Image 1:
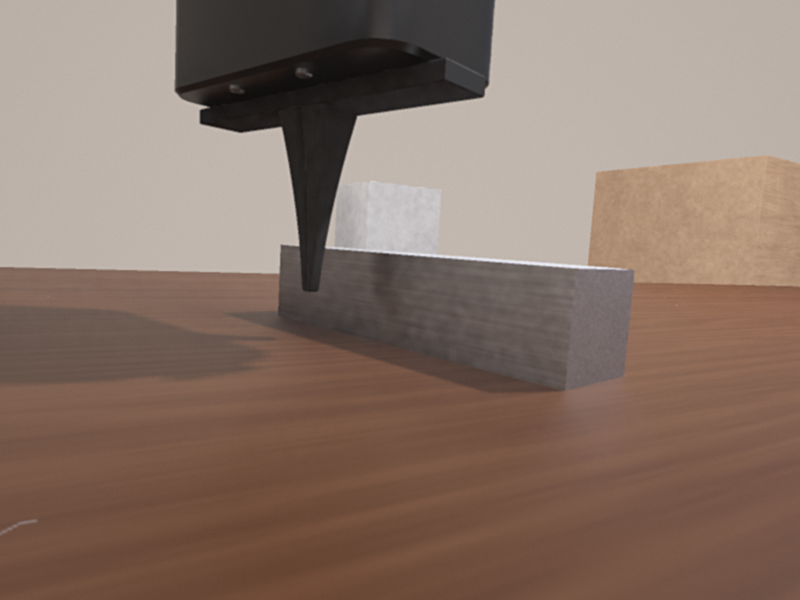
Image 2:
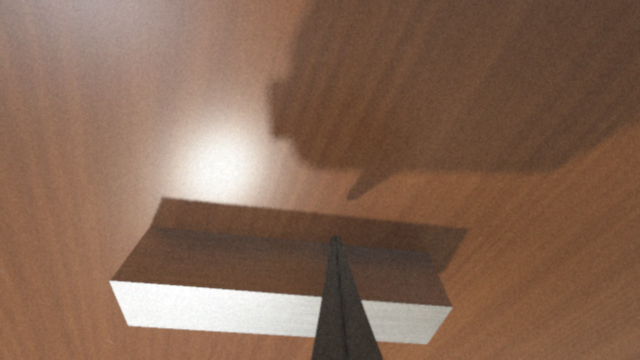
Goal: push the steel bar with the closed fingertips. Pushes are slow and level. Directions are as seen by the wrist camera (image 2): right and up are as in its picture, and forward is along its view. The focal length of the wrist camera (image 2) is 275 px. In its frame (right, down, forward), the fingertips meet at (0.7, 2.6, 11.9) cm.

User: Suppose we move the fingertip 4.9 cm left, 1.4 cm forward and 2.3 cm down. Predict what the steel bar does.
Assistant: It slides, and turns counterclockwise by about 10° (seen from above).

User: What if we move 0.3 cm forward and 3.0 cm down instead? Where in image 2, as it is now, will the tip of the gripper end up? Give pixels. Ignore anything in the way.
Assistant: (334, 303)

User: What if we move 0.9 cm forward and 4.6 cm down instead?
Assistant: (334, 333)
